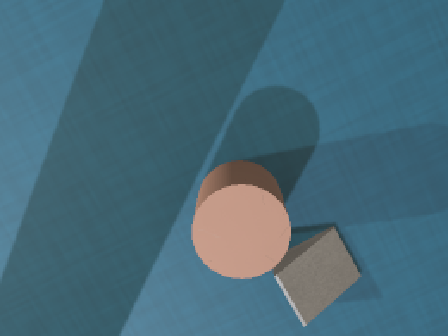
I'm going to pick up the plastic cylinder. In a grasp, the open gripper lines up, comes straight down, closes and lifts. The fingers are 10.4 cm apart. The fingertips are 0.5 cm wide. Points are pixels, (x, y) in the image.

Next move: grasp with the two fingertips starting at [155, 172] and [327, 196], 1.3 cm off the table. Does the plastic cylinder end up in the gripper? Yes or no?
Yes
